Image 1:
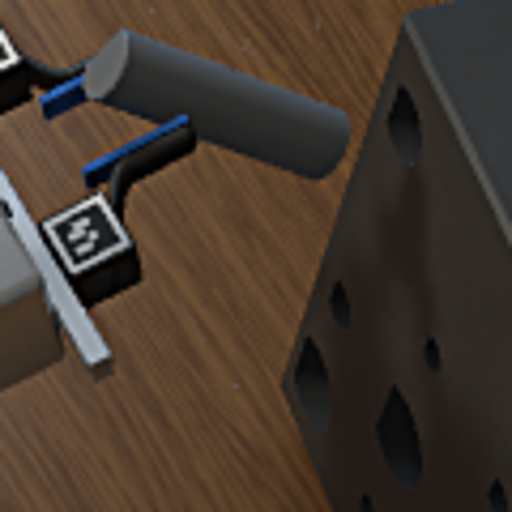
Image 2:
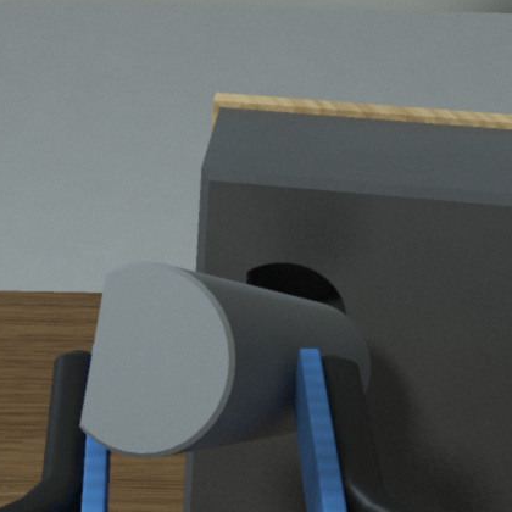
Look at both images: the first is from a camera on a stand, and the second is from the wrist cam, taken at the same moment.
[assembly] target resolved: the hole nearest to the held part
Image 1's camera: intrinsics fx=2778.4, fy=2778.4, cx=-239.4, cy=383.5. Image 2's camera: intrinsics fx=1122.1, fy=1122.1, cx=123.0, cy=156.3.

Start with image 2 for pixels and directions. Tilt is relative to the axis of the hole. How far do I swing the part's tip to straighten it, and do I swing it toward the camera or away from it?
29°, toward the camera
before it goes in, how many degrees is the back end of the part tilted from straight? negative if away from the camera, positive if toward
+29°
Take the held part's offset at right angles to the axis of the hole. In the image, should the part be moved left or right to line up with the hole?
Left
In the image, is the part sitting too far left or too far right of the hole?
Right
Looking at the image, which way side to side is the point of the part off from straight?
Right
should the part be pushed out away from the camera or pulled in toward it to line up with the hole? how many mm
pushed out away from the camera, 4.6 mm
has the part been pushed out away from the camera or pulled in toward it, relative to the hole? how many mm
pulled in toward the camera, 4.6 mm
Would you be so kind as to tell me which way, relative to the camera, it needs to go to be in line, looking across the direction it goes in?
Away from the camera
